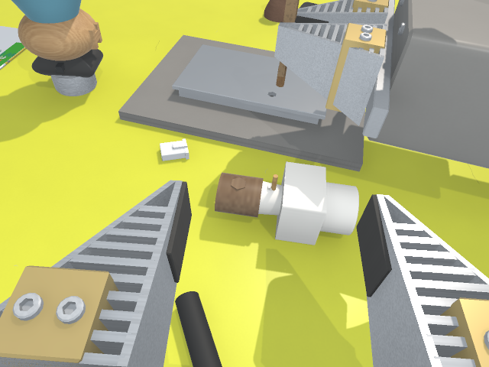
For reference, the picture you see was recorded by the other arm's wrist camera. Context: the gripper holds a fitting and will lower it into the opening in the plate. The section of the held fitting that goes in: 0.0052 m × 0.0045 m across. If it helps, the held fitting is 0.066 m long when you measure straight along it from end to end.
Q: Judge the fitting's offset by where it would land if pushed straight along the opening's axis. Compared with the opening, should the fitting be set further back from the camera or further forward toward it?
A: Further back
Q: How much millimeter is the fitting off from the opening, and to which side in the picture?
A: 4.0 mm to the right
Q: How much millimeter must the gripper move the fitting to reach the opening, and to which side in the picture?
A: 4.0 mm to the left
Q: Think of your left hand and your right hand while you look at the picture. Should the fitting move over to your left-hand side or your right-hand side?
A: It should move over to the left-hand side.
